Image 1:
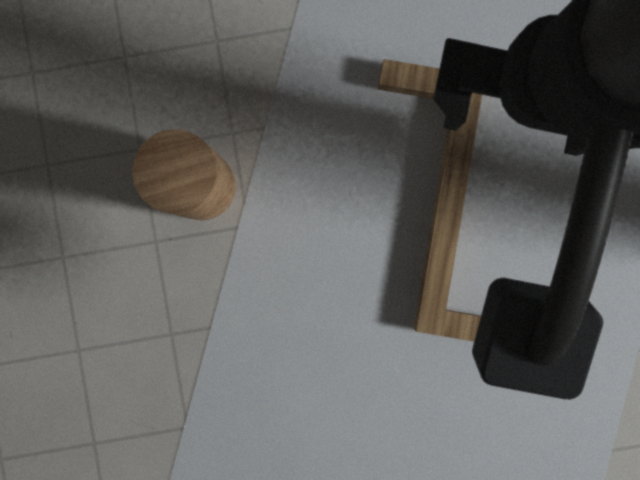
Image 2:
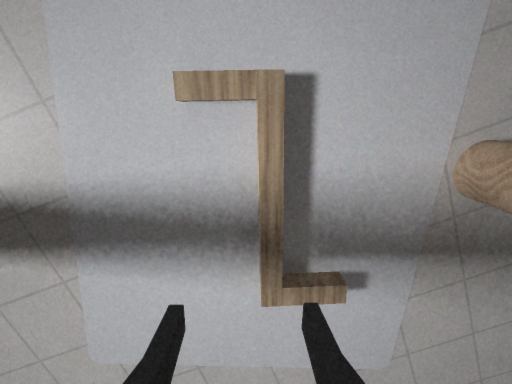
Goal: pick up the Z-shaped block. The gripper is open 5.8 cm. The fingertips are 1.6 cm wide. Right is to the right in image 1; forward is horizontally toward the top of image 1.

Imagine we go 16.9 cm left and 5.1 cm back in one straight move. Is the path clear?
No
